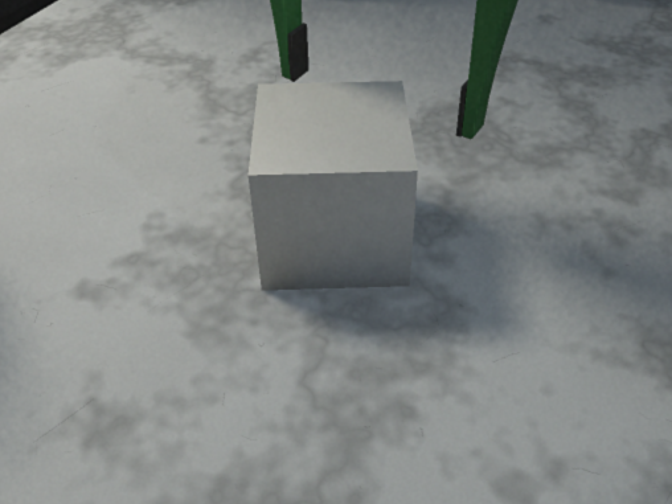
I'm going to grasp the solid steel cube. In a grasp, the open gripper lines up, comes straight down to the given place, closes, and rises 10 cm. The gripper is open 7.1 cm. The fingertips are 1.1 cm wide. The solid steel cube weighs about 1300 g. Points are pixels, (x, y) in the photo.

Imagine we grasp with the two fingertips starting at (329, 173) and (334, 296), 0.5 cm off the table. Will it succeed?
Yes.
